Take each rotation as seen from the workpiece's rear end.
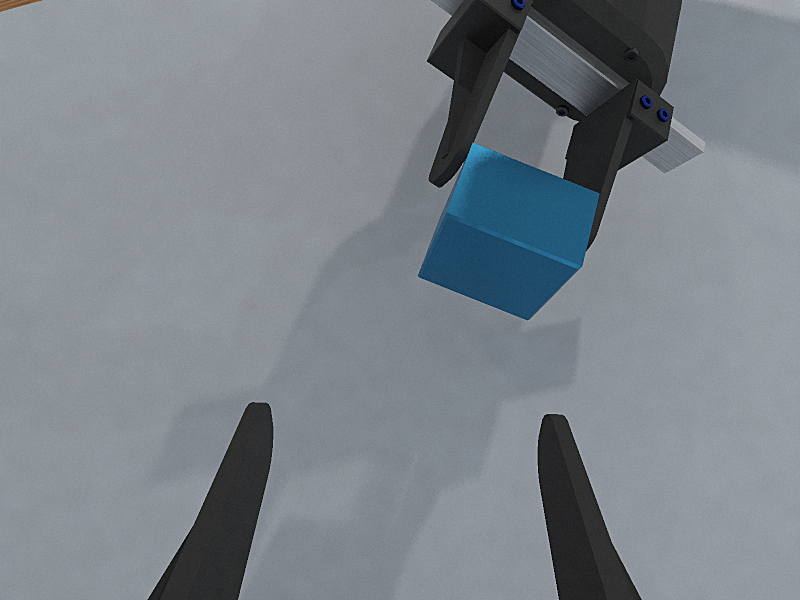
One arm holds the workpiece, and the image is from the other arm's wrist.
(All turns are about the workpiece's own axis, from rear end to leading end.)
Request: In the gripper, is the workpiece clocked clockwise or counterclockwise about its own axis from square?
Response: clockwise

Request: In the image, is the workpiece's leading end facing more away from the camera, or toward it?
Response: toward
